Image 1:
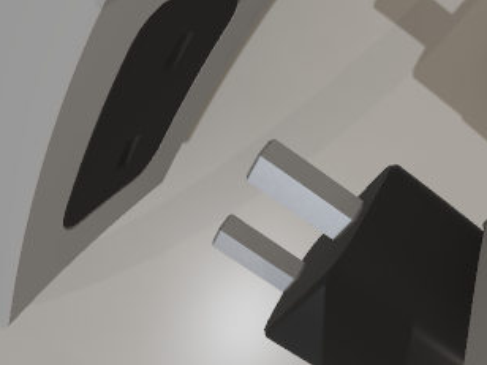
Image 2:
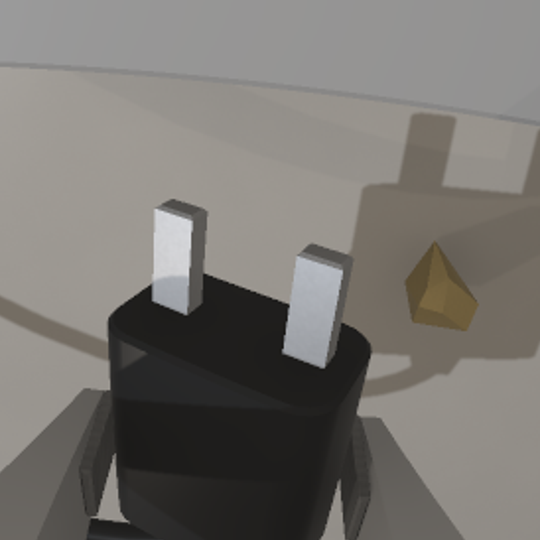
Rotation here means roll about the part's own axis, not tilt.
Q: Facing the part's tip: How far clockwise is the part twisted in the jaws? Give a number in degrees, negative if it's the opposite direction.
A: 25.7
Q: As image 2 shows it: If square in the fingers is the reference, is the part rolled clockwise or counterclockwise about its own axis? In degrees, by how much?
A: clockwise, 25.7 deg
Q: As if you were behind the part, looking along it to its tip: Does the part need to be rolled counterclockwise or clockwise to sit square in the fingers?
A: clockwise
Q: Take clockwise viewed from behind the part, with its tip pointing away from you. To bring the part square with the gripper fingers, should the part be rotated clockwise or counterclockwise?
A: clockwise
